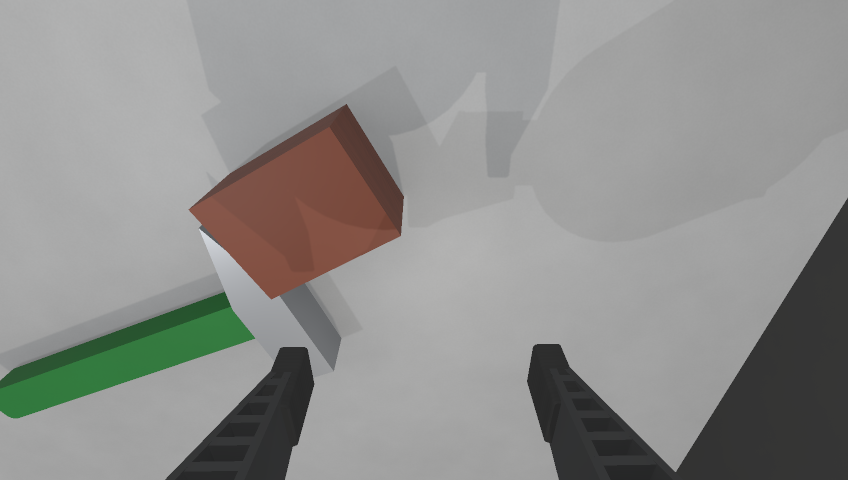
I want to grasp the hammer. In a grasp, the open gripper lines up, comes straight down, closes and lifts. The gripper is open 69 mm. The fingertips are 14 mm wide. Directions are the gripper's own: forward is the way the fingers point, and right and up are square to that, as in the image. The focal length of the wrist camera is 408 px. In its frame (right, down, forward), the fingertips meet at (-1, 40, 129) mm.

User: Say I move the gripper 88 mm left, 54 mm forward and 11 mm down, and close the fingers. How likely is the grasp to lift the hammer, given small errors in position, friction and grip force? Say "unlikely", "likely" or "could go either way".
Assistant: could go either way

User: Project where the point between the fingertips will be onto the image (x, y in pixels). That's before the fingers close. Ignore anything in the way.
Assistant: (220, 292)

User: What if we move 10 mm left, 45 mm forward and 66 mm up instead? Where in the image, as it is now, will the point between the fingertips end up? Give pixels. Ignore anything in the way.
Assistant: (389, 121)

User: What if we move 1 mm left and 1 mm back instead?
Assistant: (416, 366)
